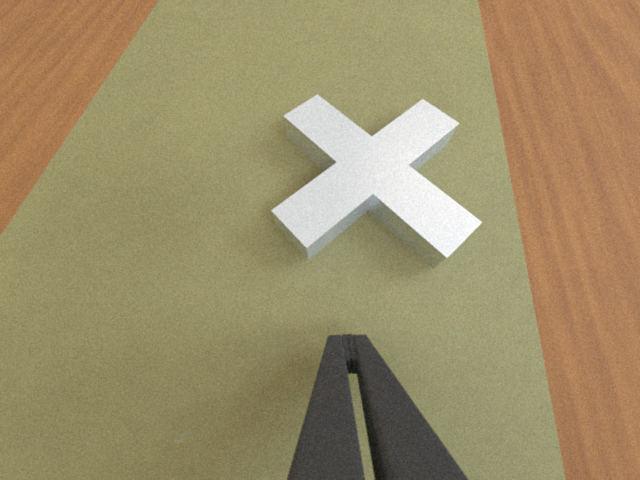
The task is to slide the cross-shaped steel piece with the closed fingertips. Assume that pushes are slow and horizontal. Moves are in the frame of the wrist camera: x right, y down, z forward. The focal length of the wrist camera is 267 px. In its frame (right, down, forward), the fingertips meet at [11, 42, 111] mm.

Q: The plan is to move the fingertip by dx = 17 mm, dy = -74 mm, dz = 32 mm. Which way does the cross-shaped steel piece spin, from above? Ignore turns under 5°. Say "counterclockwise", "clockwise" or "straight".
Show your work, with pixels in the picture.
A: The push goes from [346, 340] to [372, 180].
In the picture, it goes mostly up.
The center of mass is at [369, 173].
The push's line passes through the center of mass.
Pushing up, through the center of mass, slides it with almost no turn.
Answer: straight
